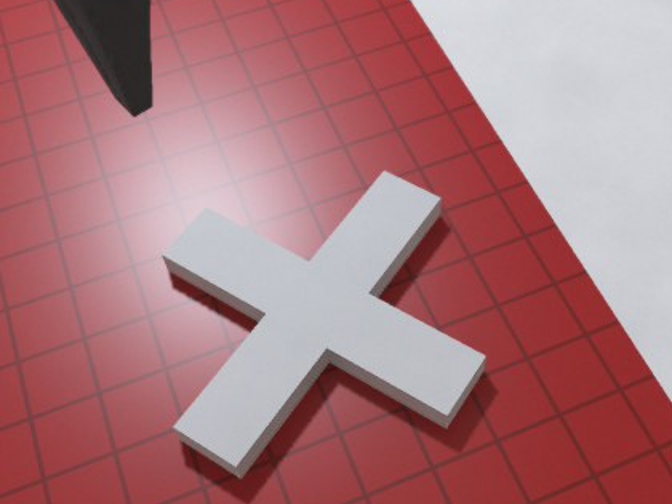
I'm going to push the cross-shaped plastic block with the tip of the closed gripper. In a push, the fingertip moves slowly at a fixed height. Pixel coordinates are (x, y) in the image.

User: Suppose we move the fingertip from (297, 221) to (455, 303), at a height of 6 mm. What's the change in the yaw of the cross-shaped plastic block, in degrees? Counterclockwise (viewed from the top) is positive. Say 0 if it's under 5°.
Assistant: -45
